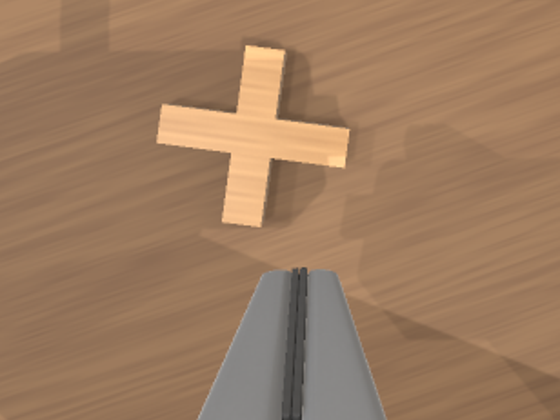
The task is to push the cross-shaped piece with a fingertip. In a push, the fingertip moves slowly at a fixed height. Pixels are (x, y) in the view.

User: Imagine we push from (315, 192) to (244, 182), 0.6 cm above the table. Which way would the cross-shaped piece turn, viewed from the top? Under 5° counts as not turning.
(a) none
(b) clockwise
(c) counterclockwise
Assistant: b
